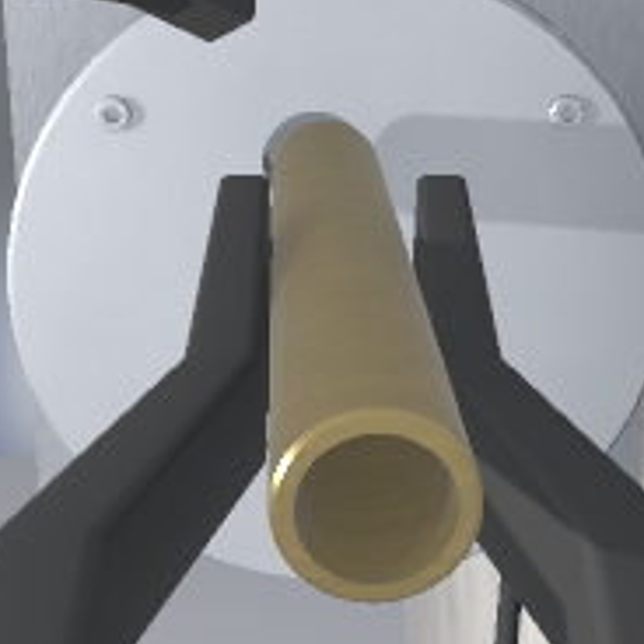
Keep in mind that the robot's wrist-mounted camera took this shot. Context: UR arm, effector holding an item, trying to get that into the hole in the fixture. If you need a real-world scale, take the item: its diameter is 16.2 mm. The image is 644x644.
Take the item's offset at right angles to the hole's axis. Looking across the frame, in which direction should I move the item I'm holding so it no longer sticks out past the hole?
To the left.
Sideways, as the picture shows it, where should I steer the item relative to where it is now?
Further left
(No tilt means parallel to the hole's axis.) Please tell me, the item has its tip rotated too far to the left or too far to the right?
Too far to the left.
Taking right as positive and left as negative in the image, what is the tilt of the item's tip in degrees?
-2.0°
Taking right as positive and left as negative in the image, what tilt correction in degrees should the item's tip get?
2.0°
